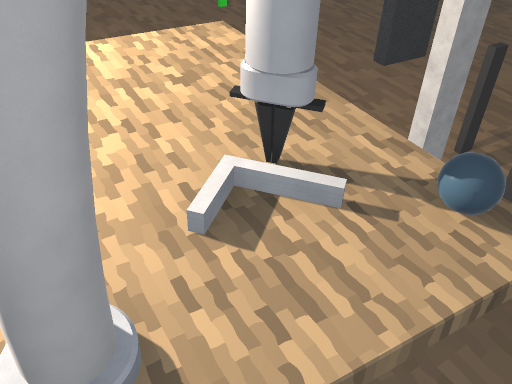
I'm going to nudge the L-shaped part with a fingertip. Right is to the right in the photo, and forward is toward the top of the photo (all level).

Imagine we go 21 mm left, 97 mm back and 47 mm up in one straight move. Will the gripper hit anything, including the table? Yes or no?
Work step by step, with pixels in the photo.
Path of the gripper's tip: (273, 159) to (255, 175)
Height above the table: 4 mm to 51 mm
After 34 mm, a finger hits the L-shaped part at (259, 155).
Answer: Yes
